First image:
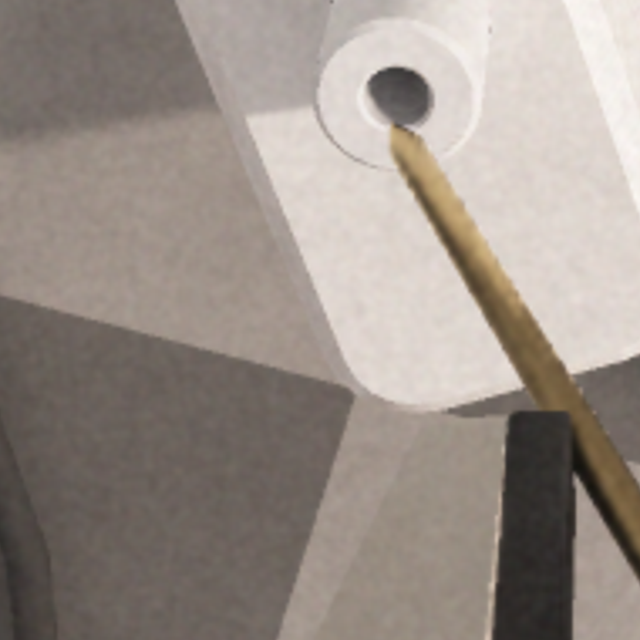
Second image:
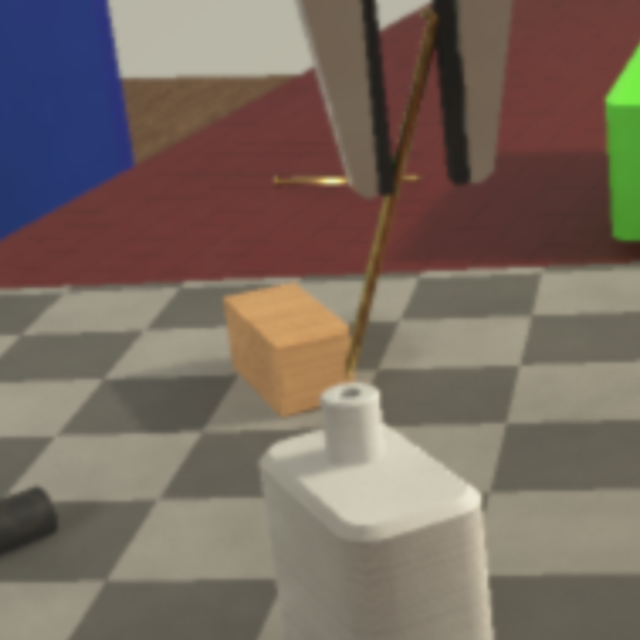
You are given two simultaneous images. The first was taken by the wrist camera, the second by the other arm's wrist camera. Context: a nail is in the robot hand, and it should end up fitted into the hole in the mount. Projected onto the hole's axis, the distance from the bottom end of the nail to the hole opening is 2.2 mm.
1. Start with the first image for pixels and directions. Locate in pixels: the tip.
[392, 125]
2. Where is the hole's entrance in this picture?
[396, 99]
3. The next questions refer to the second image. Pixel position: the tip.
[347, 379]
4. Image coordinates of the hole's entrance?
[348, 393]
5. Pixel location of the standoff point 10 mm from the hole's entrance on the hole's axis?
[341, 328]
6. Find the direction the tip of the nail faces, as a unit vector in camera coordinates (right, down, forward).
[-0.24, 0.92, 0.30]
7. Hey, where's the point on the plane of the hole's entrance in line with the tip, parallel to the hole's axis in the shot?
[349, 393]
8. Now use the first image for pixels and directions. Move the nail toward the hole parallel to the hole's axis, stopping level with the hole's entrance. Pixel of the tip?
[396, 104]
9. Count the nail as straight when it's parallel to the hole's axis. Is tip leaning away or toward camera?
away
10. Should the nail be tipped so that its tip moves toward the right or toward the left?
Its tip should move toward the right.
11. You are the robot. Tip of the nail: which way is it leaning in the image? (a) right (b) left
b
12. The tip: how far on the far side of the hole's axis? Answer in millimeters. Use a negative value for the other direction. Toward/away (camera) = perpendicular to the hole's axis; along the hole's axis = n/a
0.3
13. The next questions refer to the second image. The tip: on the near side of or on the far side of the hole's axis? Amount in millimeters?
Near side, 0.3 mm
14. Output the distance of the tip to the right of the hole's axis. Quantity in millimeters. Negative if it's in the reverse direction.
0.0
